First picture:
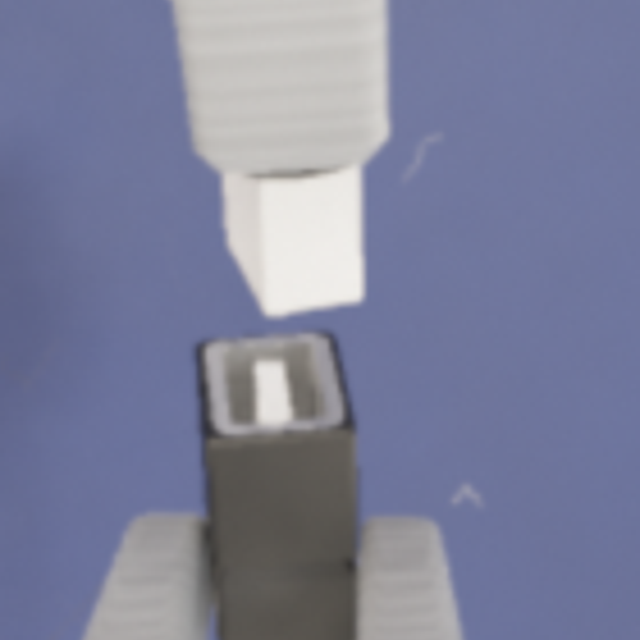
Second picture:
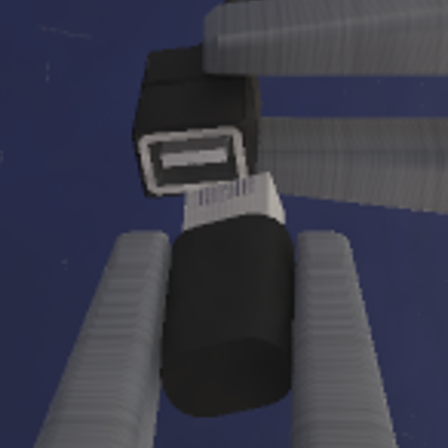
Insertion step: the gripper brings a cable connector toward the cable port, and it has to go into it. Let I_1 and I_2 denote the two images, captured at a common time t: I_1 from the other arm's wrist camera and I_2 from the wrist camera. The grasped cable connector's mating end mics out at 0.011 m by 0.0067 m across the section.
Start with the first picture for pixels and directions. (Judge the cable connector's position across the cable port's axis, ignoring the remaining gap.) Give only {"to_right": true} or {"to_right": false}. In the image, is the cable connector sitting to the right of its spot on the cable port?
{"to_right": true}
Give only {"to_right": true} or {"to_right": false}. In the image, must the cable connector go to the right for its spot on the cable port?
{"to_right": false}
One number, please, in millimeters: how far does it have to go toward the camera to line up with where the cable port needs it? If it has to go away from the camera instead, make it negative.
-6 mm
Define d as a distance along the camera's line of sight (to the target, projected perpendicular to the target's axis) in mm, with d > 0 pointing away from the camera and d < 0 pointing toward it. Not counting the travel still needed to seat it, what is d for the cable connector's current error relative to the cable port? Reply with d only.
-6
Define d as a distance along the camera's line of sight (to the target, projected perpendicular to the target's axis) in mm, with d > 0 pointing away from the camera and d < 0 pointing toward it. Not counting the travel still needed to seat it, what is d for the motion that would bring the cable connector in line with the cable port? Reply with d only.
6
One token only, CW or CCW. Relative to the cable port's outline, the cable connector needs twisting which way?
CW
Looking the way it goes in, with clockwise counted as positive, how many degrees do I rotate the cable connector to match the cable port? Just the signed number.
+10
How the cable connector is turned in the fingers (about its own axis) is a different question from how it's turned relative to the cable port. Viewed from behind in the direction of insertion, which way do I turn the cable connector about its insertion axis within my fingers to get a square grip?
Clockwise
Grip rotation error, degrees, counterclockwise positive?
+16°
